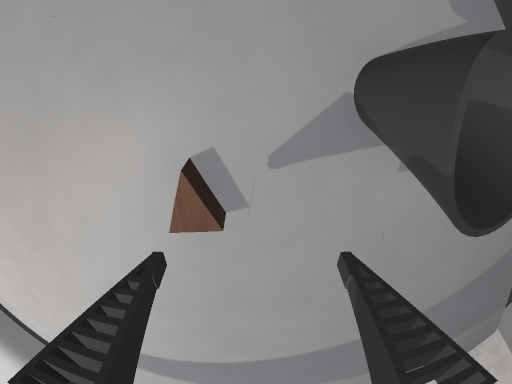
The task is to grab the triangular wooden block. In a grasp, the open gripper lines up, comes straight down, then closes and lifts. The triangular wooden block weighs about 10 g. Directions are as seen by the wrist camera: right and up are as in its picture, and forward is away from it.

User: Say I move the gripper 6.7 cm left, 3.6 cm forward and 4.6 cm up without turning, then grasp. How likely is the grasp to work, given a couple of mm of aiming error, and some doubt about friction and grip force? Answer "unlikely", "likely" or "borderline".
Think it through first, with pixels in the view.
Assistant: Open fingertips: (96, 169) and (206, 166)
Their height above the table: 1.3 cm
Way in: clear.
The fingers overlap it by 0.9 cm from their tips.
They only catch its edge, so the first finger pushes it aside.
Answer: unlikely
